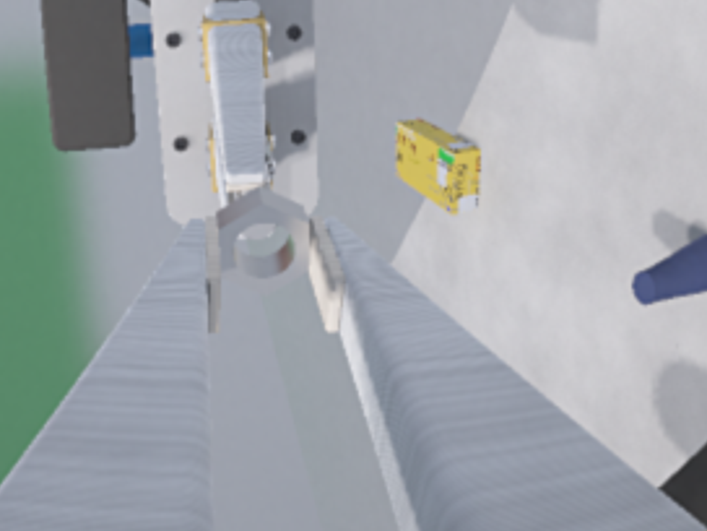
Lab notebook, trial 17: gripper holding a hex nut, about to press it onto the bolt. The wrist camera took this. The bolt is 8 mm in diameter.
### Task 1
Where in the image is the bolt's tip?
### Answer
[256, 222]

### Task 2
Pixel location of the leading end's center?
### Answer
[260, 230]

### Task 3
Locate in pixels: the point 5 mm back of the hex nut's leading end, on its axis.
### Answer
[263, 245]

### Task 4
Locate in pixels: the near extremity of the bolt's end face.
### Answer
[254, 203]

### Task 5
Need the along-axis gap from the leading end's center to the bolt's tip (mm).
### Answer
26.9 mm

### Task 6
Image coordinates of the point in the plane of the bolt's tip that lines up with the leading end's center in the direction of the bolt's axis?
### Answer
[252, 167]

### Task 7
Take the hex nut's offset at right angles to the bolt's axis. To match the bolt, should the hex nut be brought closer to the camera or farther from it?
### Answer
Farther

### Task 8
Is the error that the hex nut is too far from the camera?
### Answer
No

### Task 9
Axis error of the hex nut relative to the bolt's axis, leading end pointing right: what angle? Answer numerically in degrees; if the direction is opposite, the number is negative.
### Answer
-2
